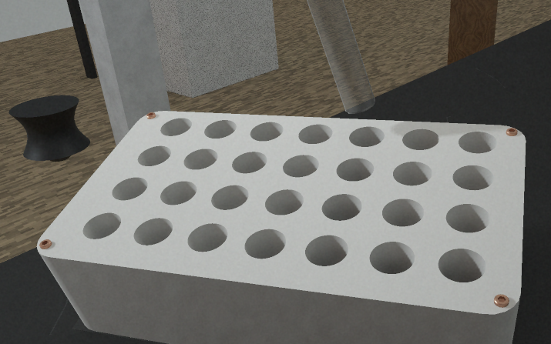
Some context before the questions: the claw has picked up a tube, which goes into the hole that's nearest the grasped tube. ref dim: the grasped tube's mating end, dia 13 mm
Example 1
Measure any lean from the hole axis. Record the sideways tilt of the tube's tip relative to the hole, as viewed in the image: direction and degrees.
Right, 13°
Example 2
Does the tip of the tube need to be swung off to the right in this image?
No.
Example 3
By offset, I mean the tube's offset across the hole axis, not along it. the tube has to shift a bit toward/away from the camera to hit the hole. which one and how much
toward, 4.4 mm
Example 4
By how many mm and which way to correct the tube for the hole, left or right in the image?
1.4 mm right
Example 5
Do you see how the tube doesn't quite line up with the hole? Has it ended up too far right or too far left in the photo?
It's ended up too far left.
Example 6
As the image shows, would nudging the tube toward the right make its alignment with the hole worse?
No
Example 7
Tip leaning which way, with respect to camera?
Toward the camera.
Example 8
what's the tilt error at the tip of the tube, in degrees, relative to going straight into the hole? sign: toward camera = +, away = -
+13°
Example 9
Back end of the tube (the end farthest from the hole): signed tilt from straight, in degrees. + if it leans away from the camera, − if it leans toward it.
13°
